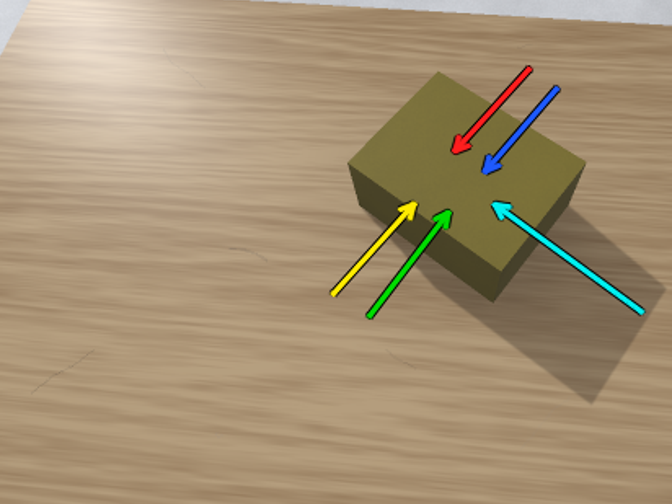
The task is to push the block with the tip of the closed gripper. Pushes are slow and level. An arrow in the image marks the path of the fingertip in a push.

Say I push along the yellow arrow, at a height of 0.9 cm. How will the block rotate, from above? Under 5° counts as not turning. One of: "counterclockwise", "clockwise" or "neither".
clockwise
